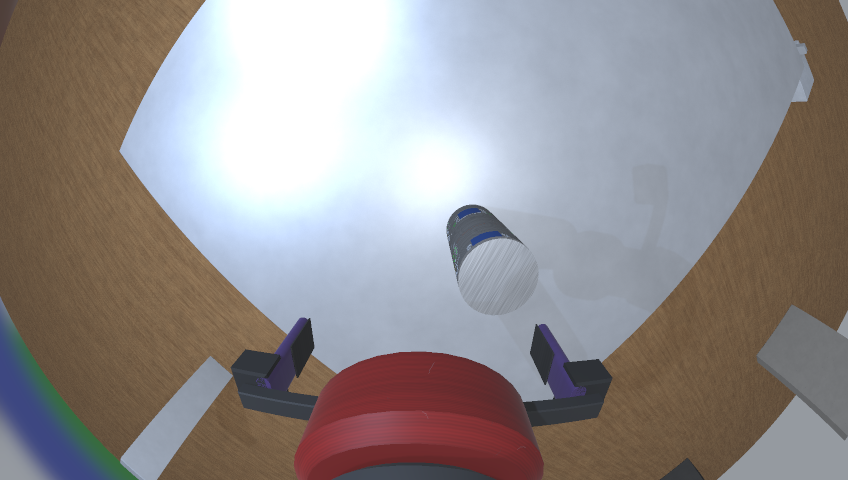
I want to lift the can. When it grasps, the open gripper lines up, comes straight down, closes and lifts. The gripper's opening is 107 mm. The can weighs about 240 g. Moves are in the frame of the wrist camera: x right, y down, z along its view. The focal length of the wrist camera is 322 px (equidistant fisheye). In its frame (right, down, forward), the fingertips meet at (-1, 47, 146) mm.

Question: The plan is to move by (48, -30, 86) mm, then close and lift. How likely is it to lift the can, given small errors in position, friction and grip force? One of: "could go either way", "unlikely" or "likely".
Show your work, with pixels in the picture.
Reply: Open fingertips: (415, 260) and (556, 263)
Their height above the table: 102 mm
Way in: clear.
The fingers overlap it by 32 mm from their tips.
Width at the pads: 52 mm
Once gripped, the pads press on it head-on.
Weight: about 240 g
Center of mass: (482, 248), 1 mm horizontally from the middle of where it's gripped
The pads can hold that.
Answer: likely

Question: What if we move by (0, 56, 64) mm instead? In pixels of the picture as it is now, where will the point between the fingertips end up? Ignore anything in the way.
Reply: (423, 387)

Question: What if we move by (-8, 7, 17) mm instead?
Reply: (408, 342)

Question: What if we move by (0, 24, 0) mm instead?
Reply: (422, 385)

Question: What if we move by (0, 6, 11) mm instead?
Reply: (422, 345)
